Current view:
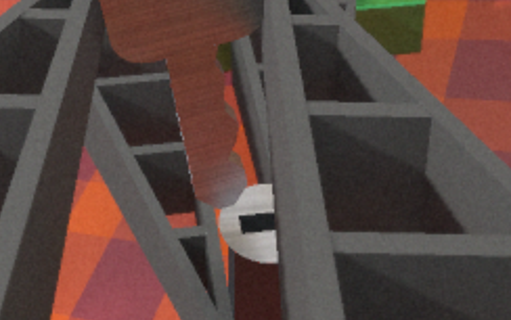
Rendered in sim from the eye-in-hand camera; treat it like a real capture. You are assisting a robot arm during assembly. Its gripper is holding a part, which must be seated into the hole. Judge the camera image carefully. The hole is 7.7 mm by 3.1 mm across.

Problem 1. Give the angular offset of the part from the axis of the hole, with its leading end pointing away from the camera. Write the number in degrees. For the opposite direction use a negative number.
2.1
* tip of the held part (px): (224, 199)
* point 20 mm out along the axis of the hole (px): (270, 104)
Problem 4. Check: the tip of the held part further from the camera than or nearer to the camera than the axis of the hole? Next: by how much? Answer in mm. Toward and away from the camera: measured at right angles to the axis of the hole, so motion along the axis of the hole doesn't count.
further, 0.4 mm
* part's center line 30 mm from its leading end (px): (188, 20)
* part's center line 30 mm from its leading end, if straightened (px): (223, 13)
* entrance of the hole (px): (268, 221)
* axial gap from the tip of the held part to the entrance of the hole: 3.5 mm
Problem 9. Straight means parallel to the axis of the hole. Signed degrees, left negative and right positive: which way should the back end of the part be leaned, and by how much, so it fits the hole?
+7.8°
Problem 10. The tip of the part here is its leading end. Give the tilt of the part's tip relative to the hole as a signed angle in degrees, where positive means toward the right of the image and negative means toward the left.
+7.8°
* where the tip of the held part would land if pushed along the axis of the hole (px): (224, 218)
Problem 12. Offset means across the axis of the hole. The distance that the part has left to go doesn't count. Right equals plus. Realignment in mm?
5.9 mm
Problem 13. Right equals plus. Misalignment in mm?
-5.9 mm
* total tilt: 8.1°
